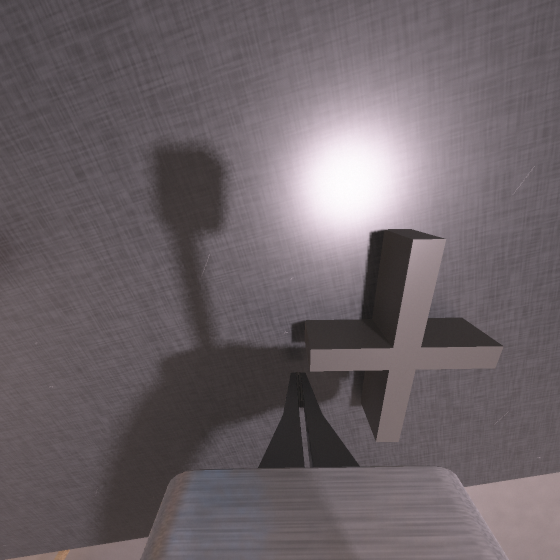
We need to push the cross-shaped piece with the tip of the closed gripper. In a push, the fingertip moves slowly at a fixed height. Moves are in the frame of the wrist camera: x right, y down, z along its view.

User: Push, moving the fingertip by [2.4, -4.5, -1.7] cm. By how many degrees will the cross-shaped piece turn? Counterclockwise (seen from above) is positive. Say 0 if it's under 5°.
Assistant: -25
